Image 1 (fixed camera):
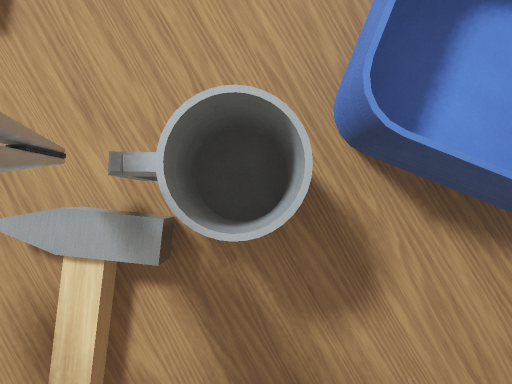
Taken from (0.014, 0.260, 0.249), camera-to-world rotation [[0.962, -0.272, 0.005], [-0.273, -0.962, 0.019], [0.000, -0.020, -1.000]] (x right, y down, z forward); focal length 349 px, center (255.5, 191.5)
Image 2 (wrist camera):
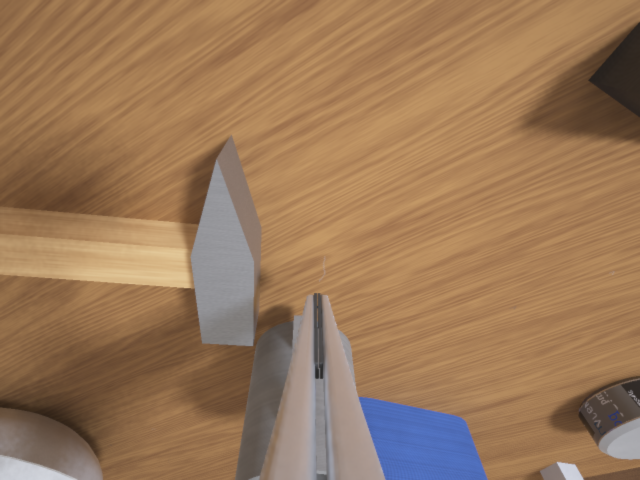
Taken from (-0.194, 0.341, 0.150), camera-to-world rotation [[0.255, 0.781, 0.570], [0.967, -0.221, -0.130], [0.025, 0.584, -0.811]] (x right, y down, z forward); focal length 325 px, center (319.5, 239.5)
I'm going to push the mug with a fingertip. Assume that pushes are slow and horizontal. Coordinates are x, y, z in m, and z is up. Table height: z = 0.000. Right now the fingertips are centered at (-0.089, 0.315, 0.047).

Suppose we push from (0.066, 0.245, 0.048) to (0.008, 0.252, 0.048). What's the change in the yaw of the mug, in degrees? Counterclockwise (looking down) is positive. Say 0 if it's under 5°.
-24
